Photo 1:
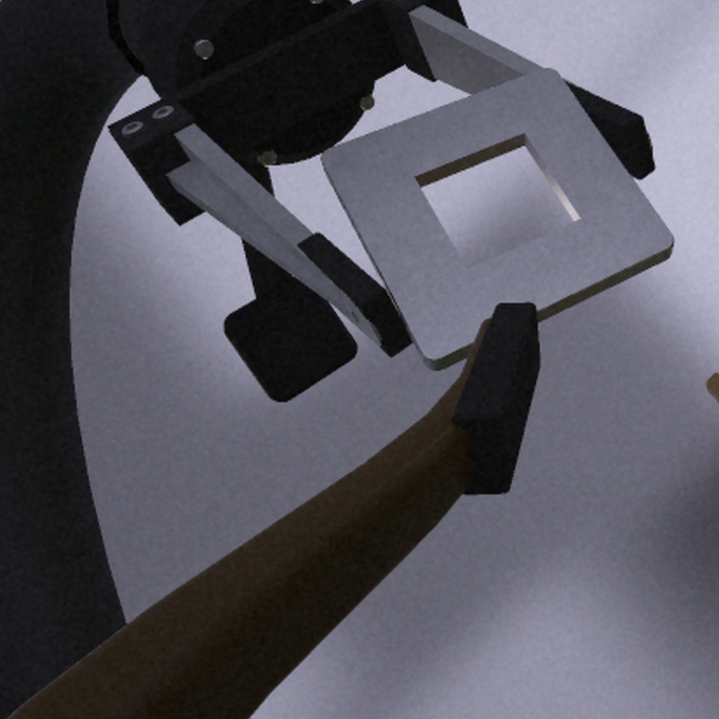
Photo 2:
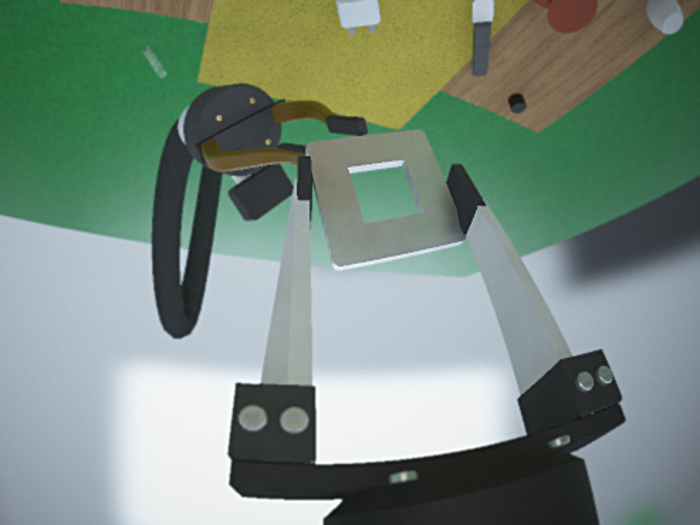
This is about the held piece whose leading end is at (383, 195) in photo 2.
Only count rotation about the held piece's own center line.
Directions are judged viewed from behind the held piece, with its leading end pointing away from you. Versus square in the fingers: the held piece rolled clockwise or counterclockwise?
counterclockwise
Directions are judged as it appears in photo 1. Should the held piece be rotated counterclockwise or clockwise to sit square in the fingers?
counterclockwise
